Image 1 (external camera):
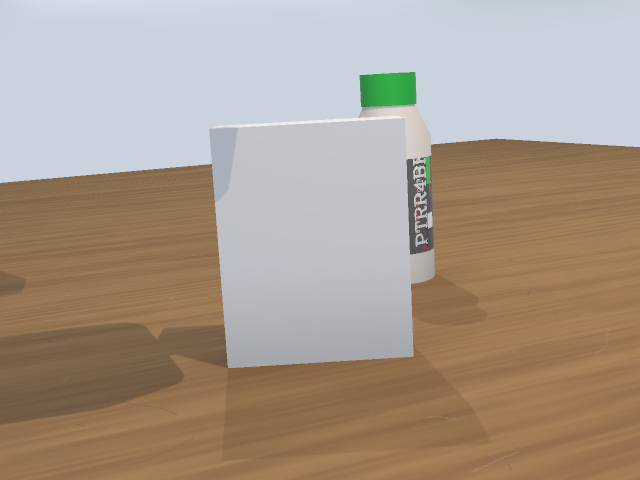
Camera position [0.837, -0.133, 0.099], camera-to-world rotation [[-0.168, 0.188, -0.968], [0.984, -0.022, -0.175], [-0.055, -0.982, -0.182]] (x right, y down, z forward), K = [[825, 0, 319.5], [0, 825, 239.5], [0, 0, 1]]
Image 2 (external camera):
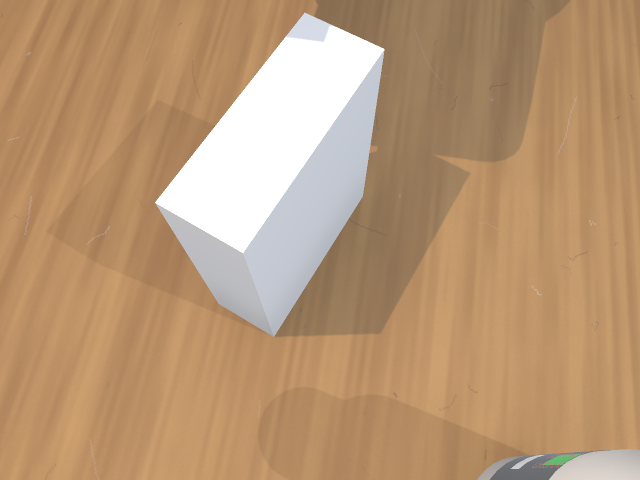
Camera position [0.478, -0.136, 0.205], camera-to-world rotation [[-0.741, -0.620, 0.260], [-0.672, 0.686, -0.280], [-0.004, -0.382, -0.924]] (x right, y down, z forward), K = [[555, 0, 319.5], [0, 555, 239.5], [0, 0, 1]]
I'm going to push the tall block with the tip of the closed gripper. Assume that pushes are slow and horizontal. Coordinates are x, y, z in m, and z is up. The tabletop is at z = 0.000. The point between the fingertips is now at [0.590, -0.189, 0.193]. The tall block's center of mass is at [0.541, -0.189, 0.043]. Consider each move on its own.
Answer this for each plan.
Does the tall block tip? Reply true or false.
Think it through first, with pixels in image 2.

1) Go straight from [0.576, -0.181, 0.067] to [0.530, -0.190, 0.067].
Center of mass: [287, 198]
Path: [180, 110] to [314, 180]
The push is 0.067 m up, and the edge of the base is 0.013 m past the center of mass.
Tipping takes table friction over about 0.2, and most tables have more.
Answer: true

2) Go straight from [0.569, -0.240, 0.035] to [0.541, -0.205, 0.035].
Center of mass: [287, 198]
Path: [328, 75] to [320, 178]
The push is 0.035 m up, and the edge of the base is 0.034 m past the center of mass.
Tipping takes table friction over about 1.0, and most tables have less.
Answer: false
